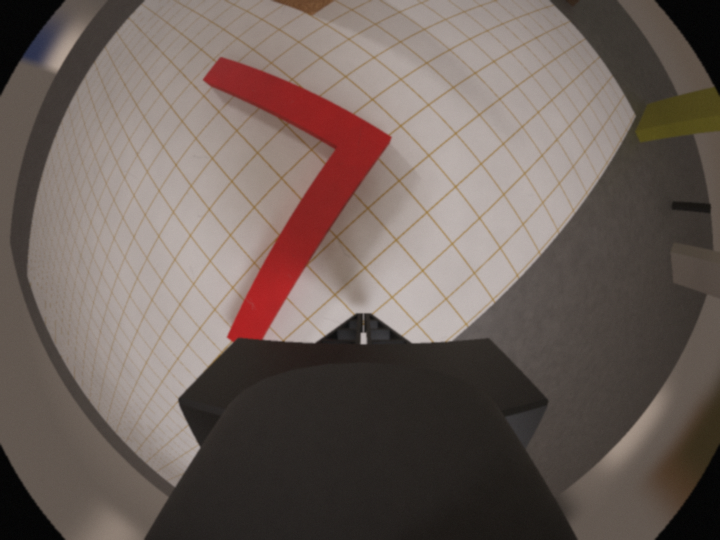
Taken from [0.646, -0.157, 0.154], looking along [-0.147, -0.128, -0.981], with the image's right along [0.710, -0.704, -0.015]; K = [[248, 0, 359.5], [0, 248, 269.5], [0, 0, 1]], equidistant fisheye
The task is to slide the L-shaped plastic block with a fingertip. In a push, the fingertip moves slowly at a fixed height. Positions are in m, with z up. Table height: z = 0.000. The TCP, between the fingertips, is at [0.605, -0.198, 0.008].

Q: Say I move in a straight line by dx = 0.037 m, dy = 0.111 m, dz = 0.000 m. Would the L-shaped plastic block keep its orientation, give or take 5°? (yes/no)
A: yes
